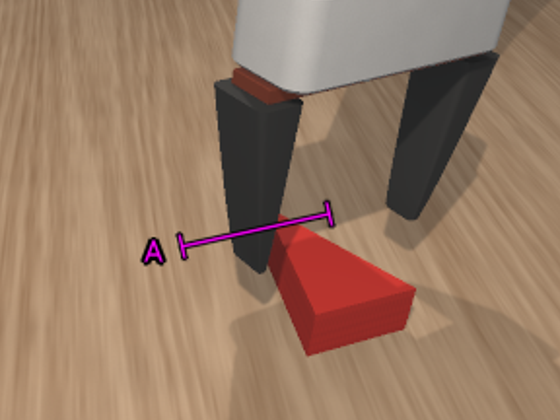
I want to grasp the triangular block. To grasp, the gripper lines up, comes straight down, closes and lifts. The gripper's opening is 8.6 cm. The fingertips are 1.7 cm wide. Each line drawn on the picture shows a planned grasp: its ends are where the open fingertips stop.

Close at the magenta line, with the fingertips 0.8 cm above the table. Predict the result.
It's held firmly, and lifts cleanly.
